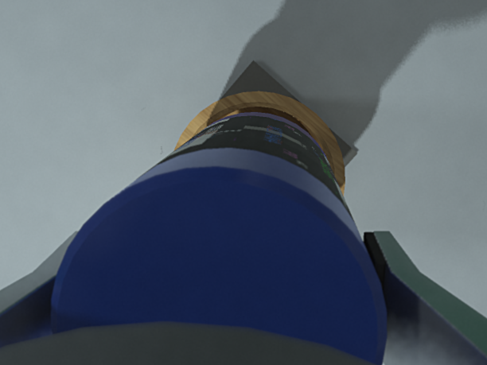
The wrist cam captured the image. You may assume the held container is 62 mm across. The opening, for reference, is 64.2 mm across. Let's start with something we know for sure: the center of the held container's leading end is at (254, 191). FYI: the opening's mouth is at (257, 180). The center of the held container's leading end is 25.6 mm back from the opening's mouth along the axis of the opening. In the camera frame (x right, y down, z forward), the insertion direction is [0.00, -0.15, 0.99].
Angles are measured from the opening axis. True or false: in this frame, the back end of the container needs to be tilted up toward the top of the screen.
True
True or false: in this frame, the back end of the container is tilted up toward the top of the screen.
False
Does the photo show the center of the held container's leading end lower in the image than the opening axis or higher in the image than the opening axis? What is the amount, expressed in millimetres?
Lower, 1 mm
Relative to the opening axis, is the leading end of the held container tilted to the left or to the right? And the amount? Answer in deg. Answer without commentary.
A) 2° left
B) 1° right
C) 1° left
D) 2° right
D
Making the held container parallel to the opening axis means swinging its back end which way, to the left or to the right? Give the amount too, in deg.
Right, 2°
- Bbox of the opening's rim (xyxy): [184, 106, 330, 251]
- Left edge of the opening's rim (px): (184, 180)
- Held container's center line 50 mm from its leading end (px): (244, 230)
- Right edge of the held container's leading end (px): (328, 191)
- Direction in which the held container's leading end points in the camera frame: [0.04, -0.22, 0.98]
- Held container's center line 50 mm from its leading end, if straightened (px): (250, 219)
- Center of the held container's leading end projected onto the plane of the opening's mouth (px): (255, 181)
